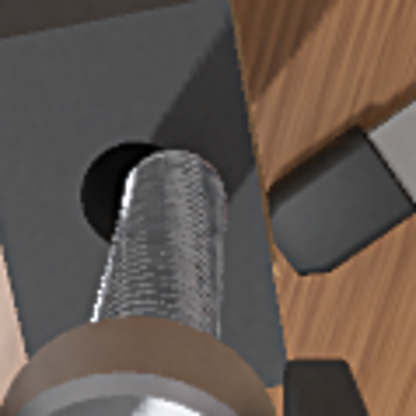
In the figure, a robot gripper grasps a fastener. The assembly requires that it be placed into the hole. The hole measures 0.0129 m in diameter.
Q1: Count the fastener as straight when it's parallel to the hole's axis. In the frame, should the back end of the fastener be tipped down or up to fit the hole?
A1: up
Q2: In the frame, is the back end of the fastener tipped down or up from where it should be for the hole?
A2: down
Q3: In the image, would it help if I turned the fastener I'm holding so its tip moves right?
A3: No
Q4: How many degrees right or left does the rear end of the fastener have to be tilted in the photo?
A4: 3° right.
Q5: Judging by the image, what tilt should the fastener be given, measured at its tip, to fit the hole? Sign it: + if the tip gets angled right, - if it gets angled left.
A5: -3°
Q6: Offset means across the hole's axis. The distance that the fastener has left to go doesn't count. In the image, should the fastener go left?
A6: Yes
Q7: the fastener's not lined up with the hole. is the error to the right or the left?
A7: to the right
